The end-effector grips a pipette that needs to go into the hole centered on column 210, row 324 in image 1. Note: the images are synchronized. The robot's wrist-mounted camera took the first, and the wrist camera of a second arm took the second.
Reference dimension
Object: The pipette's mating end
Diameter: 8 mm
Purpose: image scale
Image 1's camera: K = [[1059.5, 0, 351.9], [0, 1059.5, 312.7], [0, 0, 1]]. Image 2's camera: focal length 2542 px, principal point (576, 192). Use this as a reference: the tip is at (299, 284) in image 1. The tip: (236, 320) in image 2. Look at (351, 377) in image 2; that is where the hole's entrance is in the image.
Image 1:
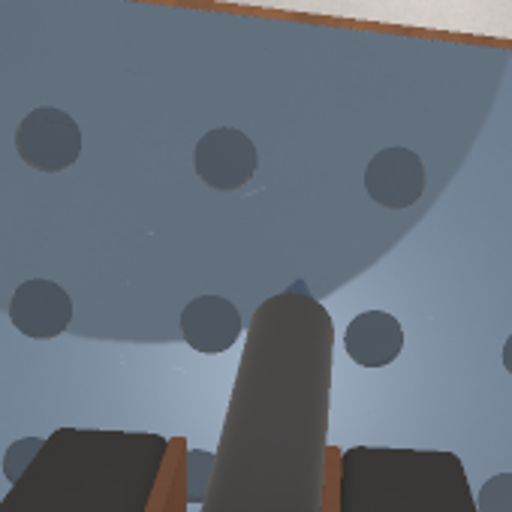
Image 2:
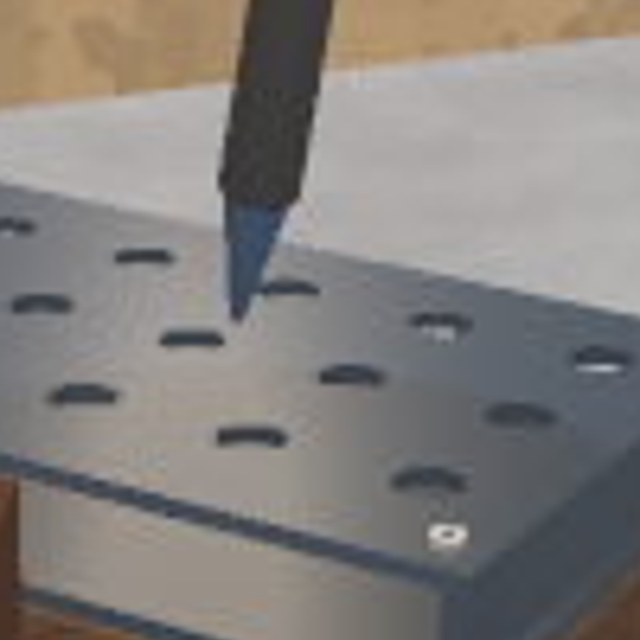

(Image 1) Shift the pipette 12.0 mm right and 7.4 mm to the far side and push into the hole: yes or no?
No. That move goes the wrong way. Tilt the pipette's rear end 6° right and 6° to the near side, pivoting on its tip. Shift the pipette 12.0 mm left and 7.4 mm to the far side. Then slide it straight in.
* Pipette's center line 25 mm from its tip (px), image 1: (286, 365)
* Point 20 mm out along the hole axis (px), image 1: (205, 372)
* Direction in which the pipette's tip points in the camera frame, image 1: [0.01, -0.38, 0.93]
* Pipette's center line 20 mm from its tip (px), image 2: (264, 159)
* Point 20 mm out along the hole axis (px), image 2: (357, 220)
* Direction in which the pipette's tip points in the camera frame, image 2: [-0.19, 0.96, 0.22]
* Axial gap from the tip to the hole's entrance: 7.7 mm
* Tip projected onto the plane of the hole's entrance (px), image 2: (235, 380)
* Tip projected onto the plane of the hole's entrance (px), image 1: (296, 270)
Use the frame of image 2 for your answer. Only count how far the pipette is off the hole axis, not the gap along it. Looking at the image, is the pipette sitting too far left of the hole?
Yes
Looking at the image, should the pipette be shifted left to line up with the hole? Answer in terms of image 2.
No
